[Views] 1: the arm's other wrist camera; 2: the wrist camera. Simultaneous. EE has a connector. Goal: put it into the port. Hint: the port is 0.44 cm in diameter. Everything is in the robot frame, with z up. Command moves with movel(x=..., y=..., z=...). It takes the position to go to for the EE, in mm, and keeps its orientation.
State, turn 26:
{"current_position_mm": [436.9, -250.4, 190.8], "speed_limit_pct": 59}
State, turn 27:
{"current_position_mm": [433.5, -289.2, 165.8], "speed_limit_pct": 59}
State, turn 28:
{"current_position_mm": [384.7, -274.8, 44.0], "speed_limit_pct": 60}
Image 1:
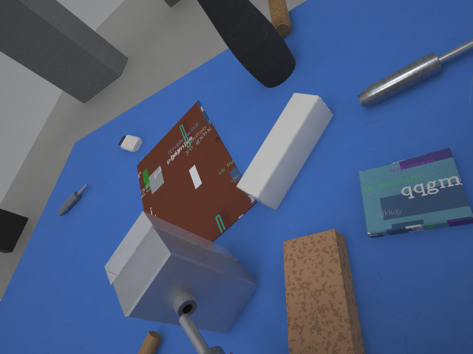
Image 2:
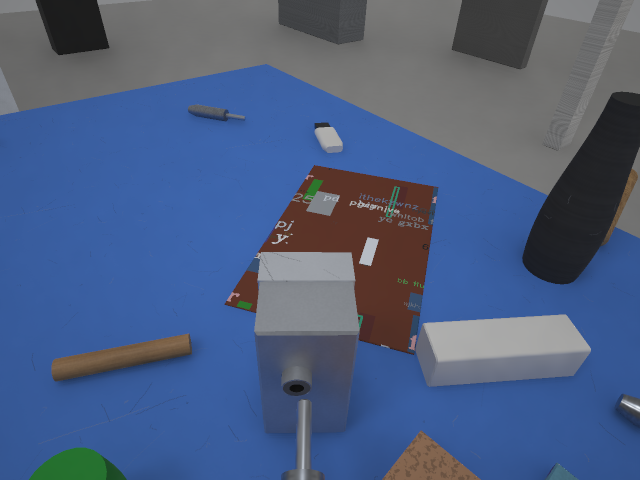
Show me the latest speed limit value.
60%
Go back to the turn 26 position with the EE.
movel(x=436.9, y=-250.4, z=190.8)
